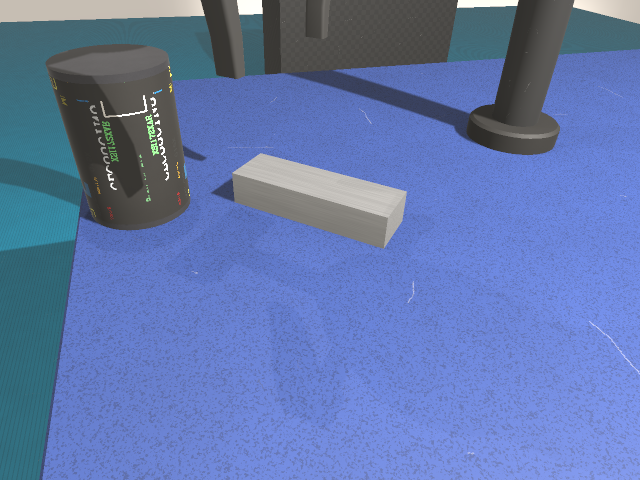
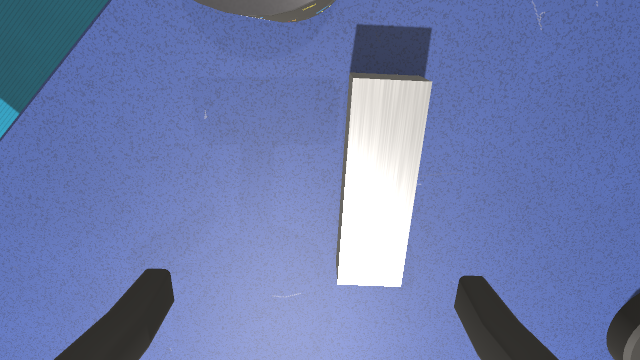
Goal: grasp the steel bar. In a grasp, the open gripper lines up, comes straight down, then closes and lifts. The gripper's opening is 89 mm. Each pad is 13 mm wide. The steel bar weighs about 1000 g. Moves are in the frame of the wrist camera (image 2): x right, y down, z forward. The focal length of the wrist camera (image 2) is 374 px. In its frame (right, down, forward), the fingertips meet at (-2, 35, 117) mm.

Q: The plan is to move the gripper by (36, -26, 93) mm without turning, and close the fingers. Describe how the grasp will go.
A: The fingers miss it, and close on air.

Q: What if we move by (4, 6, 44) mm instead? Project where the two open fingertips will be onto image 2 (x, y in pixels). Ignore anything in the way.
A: (221, 270) and (427, 275)

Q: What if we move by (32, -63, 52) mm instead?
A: (287, 113) and (483, 118)
